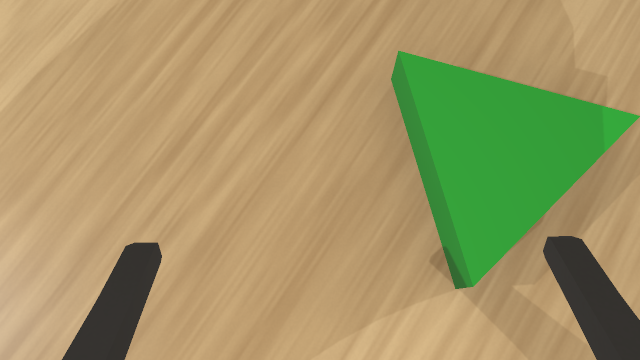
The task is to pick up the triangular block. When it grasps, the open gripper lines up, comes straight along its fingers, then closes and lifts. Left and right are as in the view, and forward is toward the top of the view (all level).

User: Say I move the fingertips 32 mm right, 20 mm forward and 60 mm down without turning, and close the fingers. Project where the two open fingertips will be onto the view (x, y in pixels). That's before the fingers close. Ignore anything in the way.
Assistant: [321, 209] and [558, 205]

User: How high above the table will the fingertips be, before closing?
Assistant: 4 mm

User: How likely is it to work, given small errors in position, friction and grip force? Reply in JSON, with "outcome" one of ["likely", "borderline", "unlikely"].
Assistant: {"outcome": "borderline"}

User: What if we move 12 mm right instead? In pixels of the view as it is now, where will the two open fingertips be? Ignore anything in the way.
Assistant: [215, 249] and [603, 243]

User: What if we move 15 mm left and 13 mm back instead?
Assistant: [80, 316] and [476, 311]
